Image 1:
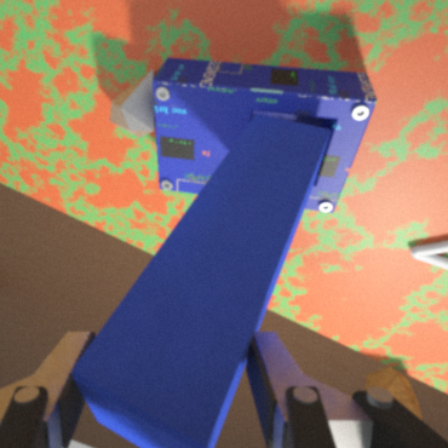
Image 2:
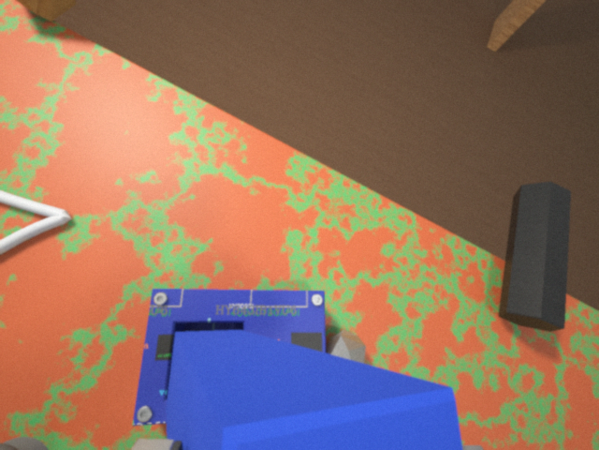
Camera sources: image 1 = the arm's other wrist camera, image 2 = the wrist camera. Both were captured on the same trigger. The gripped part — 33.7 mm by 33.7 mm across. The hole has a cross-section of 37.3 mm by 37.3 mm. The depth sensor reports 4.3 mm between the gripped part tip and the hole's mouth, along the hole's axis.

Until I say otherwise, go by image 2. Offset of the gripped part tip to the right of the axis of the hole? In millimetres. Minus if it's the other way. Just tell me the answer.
0.3
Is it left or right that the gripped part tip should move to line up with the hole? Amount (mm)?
Left, 0.3 mm
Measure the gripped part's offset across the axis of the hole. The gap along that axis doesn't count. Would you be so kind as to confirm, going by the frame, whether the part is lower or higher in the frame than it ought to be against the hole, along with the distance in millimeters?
Lower, 2.0 mm
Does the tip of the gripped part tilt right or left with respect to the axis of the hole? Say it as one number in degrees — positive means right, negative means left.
-14
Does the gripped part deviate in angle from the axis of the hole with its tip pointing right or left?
Left
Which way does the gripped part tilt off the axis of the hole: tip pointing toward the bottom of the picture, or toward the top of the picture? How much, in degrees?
Down, 1 degree
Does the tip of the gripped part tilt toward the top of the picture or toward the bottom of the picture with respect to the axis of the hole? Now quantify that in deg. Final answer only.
Down, 1 degree
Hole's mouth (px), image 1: (285, 150)
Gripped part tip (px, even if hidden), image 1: (285, 151)
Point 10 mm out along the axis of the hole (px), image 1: (285, 161)
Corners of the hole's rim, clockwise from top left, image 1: (252, 111), (336, 119), (315, 184), (243, 175)
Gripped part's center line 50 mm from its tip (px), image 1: (252, 216)
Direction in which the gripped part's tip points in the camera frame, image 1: [0.45, -0.63, 0.64]
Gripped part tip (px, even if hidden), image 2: (206, 365)
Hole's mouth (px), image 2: (206, 359)
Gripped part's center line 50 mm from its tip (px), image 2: (224, 388)
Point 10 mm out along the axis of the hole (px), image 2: (204, 362)
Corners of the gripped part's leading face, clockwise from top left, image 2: (177, 334), (237, 332), (233, 395), (169, 403)
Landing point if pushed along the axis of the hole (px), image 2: (207, 363)
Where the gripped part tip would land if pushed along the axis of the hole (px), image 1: (285, 146)
